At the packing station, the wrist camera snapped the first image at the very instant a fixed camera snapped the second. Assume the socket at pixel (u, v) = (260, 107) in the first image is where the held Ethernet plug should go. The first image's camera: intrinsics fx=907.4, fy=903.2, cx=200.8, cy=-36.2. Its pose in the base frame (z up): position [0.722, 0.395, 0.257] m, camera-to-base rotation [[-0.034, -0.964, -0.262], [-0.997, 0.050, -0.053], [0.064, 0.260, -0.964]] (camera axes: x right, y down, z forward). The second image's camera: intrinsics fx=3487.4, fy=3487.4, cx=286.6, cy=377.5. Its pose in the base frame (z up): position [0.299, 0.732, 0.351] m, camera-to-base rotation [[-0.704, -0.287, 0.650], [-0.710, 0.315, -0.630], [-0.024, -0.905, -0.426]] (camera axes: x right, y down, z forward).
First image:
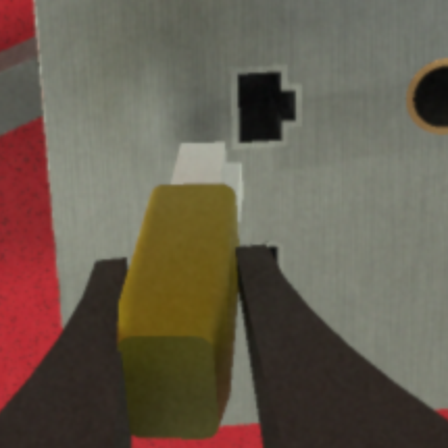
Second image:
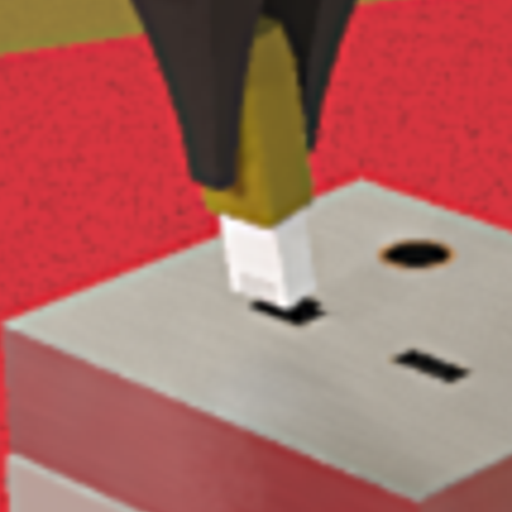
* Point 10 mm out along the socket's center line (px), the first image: [268, 135]
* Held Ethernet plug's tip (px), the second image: [274, 290]
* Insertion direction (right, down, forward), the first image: [-0.06, -0.26, 0.96]
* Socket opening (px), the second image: [287, 310]
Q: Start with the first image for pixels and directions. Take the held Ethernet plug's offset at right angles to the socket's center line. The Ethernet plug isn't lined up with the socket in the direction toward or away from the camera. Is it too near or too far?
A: Too far
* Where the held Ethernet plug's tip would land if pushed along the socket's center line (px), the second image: [275, 340]
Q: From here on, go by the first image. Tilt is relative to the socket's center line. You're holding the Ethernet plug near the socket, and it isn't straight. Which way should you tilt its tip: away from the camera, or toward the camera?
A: toward
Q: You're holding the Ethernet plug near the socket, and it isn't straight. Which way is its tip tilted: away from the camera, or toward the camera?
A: away
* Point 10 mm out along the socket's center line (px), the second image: [285, 252]
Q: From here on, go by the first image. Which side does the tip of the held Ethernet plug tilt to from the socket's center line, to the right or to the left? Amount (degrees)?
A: 9 degrees right
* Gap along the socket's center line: 0.0086 m
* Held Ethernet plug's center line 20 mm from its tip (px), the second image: [256, 177]
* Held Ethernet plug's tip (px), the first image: [205, 177]
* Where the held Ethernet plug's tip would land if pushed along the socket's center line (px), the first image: [201, 151]
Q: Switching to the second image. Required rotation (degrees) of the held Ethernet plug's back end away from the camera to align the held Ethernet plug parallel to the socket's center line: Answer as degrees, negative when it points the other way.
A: 6
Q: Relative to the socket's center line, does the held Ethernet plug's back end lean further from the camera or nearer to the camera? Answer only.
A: Nearer
